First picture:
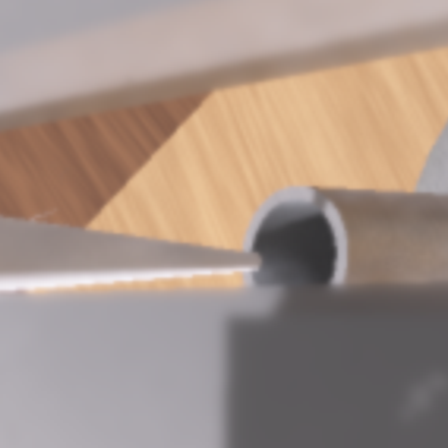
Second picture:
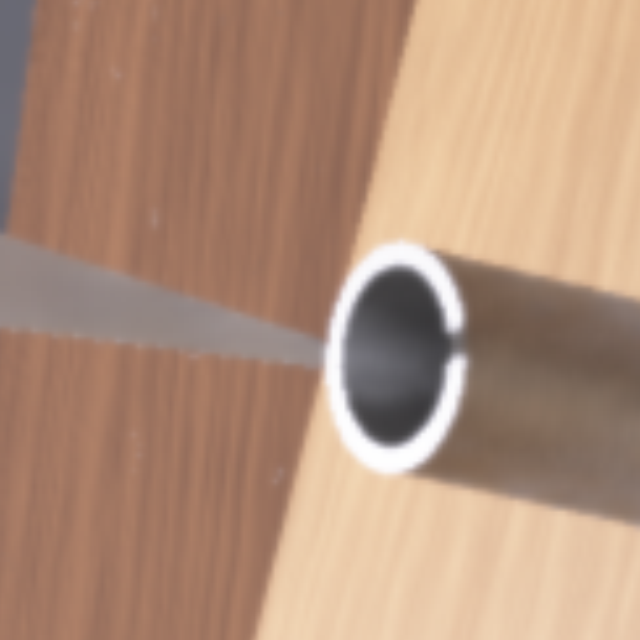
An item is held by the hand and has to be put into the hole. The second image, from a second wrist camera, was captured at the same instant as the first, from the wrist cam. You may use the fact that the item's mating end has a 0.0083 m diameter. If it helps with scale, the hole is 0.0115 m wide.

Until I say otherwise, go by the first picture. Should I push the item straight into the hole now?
Yes. It's lined up and straight, so push it straight in.
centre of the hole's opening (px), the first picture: [292, 257]
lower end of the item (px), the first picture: [255, 261]
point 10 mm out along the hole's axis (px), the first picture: [209, 254]
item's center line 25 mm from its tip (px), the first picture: [34, 254]
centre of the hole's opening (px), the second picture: [393, 355]
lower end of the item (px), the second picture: [319, 353]
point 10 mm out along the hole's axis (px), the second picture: [251, 322]
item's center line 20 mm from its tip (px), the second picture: [29, 287]
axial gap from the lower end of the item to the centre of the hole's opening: 5.2 mm
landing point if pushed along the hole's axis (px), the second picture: [393, 370]
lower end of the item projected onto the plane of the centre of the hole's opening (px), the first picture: [297, 263]
